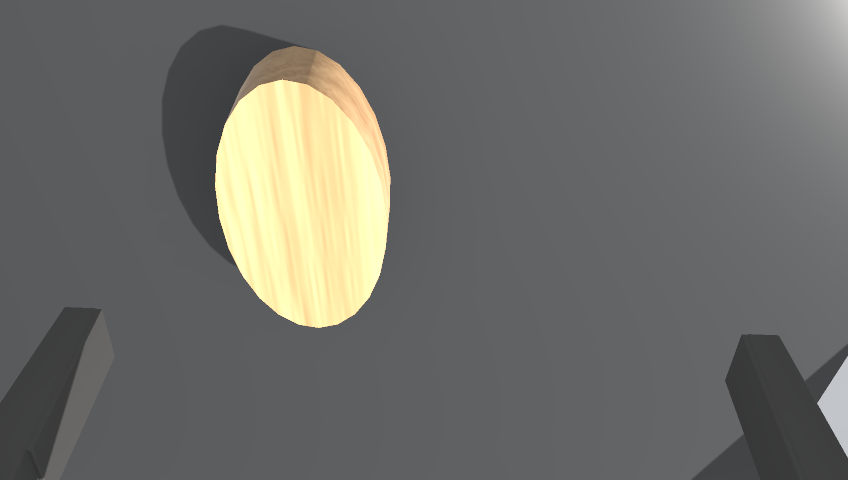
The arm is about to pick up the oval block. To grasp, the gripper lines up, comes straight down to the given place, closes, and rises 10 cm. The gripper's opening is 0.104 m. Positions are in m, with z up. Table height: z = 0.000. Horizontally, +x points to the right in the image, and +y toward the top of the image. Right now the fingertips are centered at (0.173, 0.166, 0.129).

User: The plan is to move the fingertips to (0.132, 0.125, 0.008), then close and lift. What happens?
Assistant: It's held firmly, and lifts cleanly.
